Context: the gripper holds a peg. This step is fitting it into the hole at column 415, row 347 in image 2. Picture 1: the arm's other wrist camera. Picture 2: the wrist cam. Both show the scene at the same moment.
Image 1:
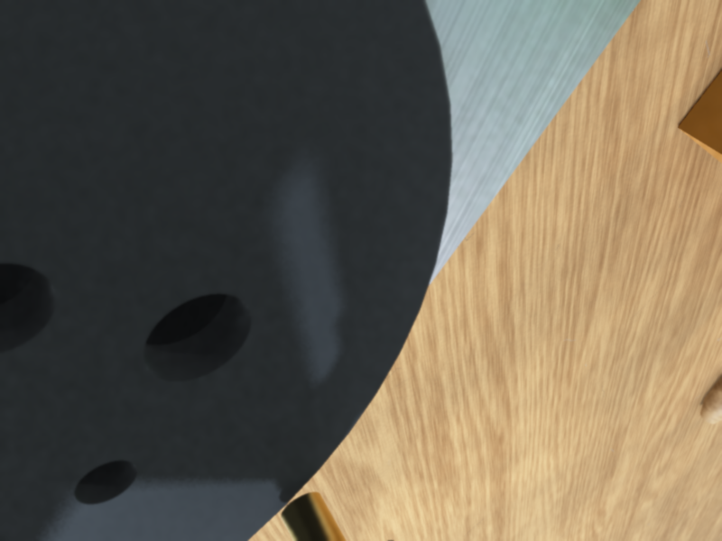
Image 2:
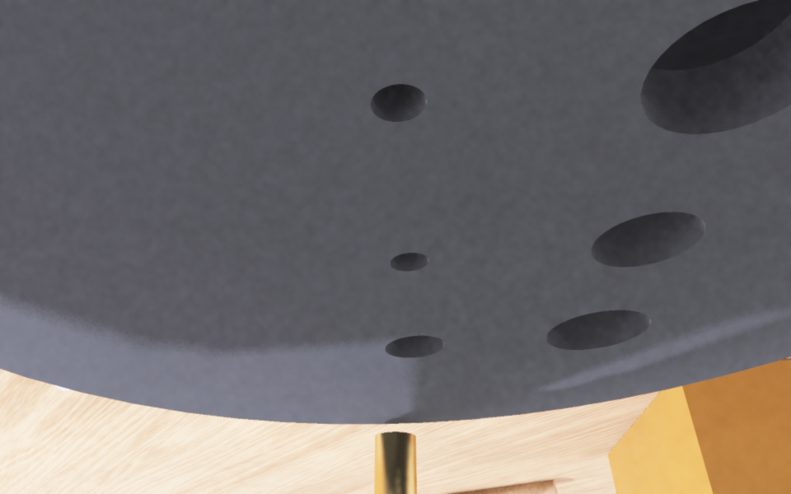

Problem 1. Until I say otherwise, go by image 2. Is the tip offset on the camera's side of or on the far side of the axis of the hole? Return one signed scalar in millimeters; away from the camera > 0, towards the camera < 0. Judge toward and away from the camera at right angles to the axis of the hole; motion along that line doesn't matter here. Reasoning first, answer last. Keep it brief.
Image 2: tip at (395, 436), hole at (415, 347)
Image 1: tip at (301, 506), hole at (106, 482)
Let g be the gap along the axis, d the offset away from image 2's camera, and s the offset to the right in image 2
s ≈ -3.7 mm
In image 2 it looks 13.9 mm out along the axis: 0.94 g + 0.35 d + 0.01 s = 13.9
In image 1 it looks 23.1 mm across the axis (right is positive): 0.76 d + 0.65 s = 23.1
Solving: g = 2.3 mm, d = 33.6 mm
Answer: 33.6
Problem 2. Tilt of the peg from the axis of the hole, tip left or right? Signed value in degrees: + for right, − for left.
4
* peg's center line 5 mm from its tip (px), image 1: (316, 534)
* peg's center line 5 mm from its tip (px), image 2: (395, 468)
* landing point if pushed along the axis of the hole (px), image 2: (394, 423)
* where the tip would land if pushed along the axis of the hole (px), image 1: (294, 494)
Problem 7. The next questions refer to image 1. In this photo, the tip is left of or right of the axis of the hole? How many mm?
19.8 mm right
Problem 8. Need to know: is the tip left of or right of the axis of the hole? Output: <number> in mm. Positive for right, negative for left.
19.8
